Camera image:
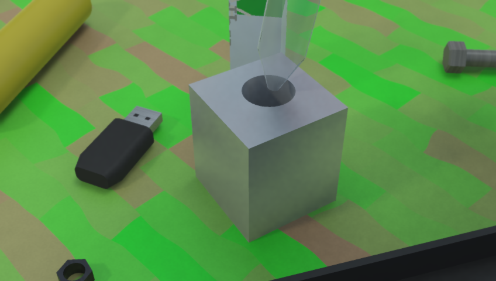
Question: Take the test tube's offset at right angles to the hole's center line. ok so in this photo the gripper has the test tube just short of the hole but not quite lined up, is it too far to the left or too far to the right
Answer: too far to the right
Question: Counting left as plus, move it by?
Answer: 1.5 mm
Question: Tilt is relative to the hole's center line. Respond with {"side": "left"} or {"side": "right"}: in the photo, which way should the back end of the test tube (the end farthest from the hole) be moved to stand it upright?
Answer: {"side": "left"}
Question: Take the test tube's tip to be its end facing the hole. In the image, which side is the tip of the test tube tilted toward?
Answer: Left
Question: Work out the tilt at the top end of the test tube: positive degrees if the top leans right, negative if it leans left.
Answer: +9.6°
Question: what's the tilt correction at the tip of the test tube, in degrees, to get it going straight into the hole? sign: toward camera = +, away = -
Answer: -2.6°
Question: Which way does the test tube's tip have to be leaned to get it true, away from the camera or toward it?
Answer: Away
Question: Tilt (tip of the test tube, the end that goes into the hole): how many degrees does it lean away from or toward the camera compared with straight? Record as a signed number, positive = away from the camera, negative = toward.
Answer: -2.6°
